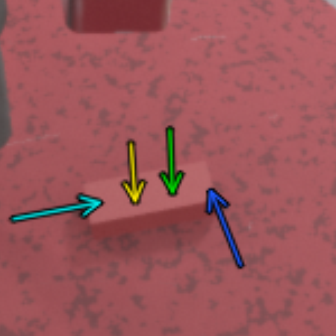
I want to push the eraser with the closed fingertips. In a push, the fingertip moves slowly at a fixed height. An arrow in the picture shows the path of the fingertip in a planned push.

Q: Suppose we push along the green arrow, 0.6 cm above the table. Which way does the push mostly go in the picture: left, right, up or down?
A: down

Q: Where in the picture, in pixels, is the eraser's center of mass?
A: [150, 199]

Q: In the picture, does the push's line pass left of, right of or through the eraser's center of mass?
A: Right of it

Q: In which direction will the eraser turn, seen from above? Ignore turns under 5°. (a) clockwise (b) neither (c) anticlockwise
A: a
